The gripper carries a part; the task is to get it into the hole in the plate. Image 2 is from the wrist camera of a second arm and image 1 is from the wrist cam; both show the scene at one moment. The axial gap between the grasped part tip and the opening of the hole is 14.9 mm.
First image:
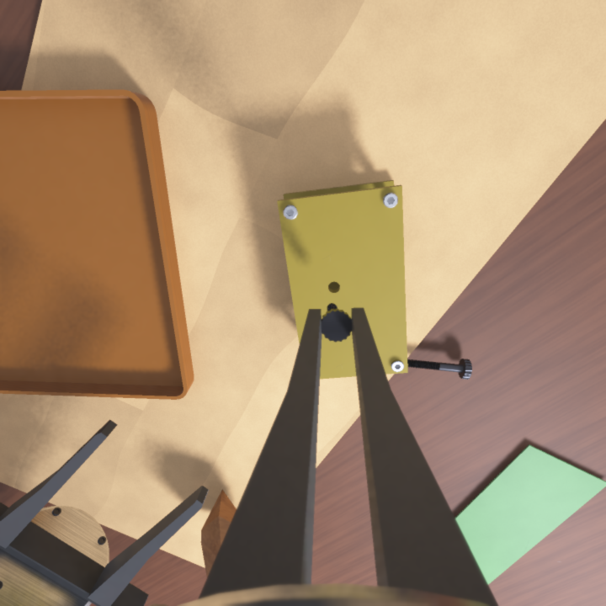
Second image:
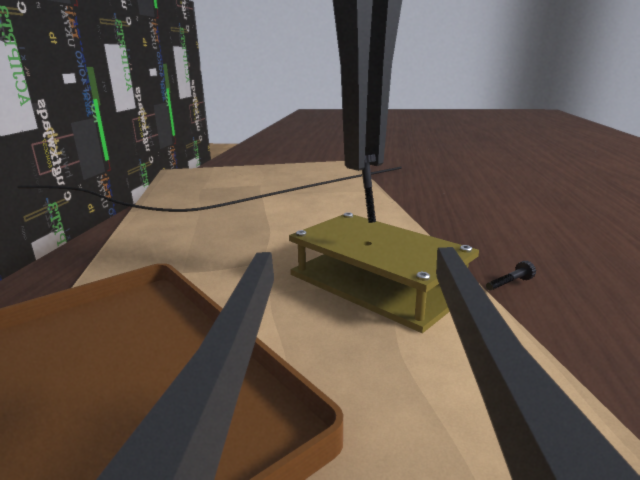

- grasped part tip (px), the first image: (332, 308)
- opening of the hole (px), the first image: (334, 287)
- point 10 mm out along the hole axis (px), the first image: (334, 294)
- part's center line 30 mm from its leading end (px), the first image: (335, 321)
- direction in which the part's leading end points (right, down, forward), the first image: [0.02, -0.16, 0.99]
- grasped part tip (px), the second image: (372, 222)
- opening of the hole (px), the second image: (366, 243)
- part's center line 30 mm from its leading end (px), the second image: (365, 169)
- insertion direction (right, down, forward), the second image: [0.02, 0.92, 0.38]
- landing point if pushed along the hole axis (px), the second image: (371, 246)
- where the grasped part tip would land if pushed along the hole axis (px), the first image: (332, 296)

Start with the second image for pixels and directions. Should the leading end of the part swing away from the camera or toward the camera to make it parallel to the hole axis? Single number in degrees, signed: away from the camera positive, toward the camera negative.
+11

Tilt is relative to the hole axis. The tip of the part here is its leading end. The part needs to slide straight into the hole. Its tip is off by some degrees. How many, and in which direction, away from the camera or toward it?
11 degrees, toward the camera.

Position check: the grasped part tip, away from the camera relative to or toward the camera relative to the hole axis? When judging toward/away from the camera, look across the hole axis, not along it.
toward
